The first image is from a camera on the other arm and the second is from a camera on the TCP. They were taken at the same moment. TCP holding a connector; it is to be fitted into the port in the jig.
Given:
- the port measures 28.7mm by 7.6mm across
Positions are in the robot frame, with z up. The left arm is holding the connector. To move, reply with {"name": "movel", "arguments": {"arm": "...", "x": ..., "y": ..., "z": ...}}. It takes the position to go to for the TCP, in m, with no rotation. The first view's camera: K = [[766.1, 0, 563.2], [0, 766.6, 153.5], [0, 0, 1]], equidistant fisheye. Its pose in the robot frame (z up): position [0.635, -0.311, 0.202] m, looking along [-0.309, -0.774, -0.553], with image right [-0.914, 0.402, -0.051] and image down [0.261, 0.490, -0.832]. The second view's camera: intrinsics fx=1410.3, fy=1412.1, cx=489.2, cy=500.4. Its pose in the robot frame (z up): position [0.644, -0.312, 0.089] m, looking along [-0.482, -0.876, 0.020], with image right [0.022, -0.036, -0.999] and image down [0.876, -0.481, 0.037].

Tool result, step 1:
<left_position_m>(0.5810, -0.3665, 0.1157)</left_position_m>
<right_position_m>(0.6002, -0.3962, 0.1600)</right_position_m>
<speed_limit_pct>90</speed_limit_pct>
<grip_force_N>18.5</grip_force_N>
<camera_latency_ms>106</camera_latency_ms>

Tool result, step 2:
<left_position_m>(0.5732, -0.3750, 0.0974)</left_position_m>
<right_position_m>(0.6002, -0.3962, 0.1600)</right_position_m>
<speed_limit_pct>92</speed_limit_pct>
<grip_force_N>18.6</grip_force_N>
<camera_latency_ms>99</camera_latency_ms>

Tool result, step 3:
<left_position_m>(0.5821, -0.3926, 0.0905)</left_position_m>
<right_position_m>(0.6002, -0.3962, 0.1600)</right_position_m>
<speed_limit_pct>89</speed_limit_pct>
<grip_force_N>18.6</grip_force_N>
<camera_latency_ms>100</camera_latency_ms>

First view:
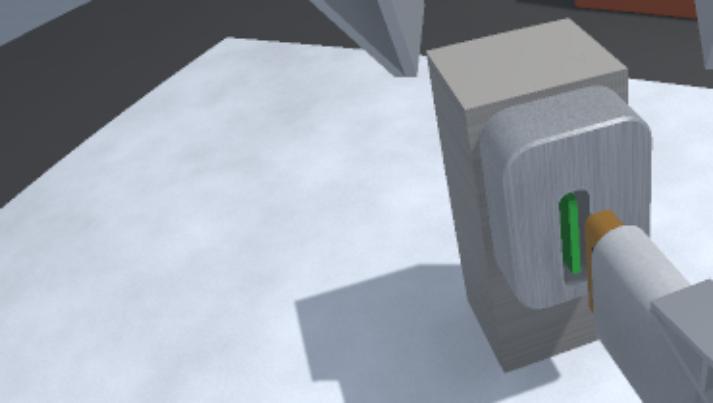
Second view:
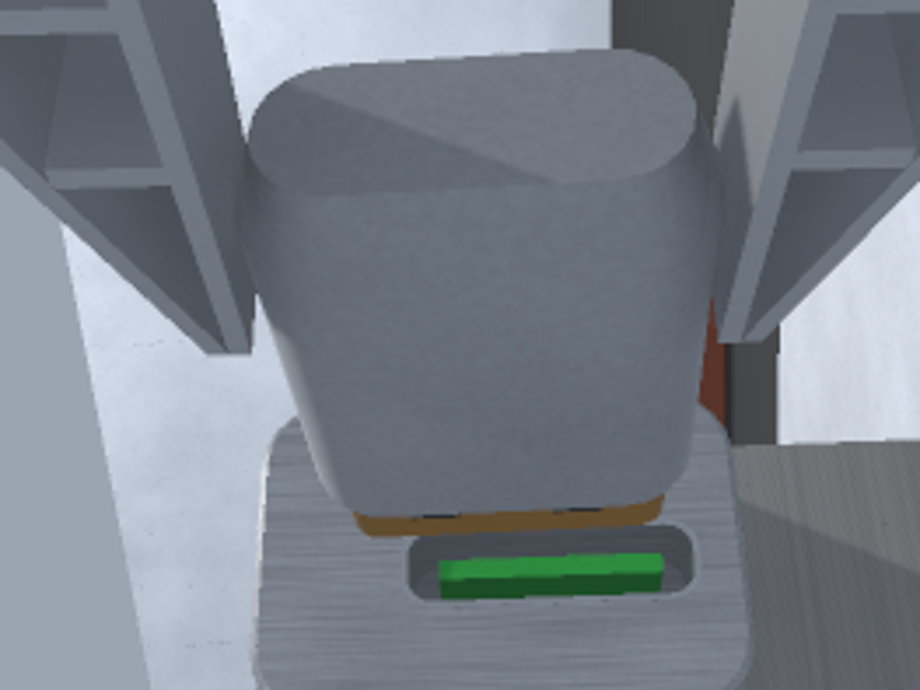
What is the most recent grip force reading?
18.6 N
